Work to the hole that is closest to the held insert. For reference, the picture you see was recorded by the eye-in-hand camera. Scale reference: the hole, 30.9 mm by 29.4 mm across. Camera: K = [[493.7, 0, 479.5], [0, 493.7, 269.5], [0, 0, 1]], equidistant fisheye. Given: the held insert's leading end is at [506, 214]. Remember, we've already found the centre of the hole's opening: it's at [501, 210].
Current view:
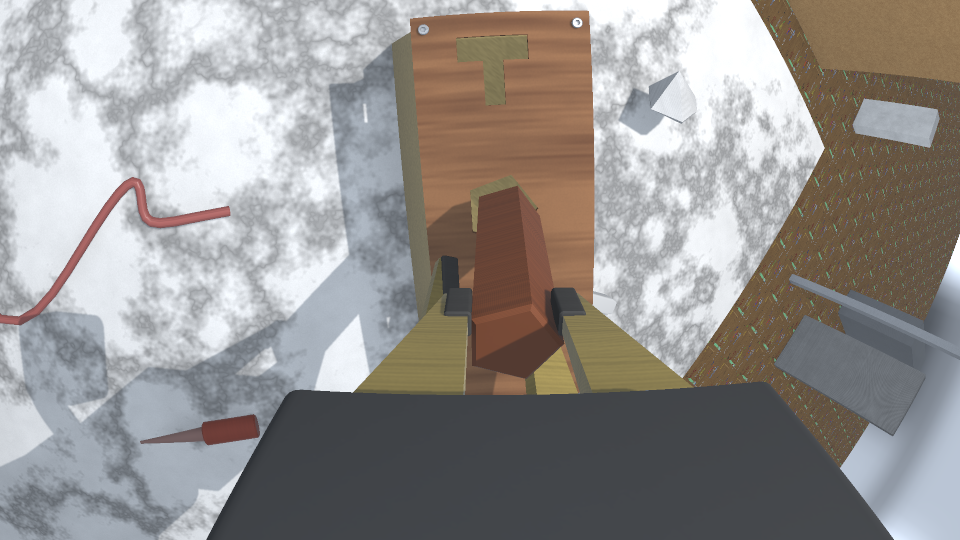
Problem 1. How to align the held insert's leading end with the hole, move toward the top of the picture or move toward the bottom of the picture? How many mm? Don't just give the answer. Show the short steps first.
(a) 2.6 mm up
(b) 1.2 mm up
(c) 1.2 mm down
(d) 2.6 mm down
Leading end at [506, 214], hole at [501, 210]
Gap along the axis ≈ 12.1 mm
Pushed straight in, it lands at [504, 207]
Its miss has a component of 2.6 px toward the top of the picture
Scale that way ≈ 2.22 px/mm
Offset = 2.6 / 2.22 = 1.2 mm
Answer: c
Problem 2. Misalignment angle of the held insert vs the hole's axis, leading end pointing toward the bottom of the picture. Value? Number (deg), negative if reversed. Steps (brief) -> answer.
Leading end at [506, 214]
50 mm back along its center line: [509, 277]
If it were straight, that would be at [514, 251]
The difference has a component of 26.9 px toward the bottom of the picture
At about 2.93 px/mm, that's 26.9 / 2.93 = 9.2 mm
Its rear end leans asin(9.2 / 50) = 11° that way, so its leading end points toward the top of the picture
Answer: -11
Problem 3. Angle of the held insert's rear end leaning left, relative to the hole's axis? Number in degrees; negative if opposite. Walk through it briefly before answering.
Leading end at [506, 214]
50 mm back along its center line: [509, 277]
If it were straight, that would be at [514, 251]
The difference has a component of 3.5 px left
At about 3.11 px/mm, that's 3.5 / 3.11 = 1.1 mm
Its rear end leans asin(1.1 / 50) = 1° that way, so its leading end points right
Answer: 1
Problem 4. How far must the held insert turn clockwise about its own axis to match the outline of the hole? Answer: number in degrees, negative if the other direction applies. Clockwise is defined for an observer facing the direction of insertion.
-3
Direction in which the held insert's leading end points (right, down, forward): [0.02, -0.51, 0.86]
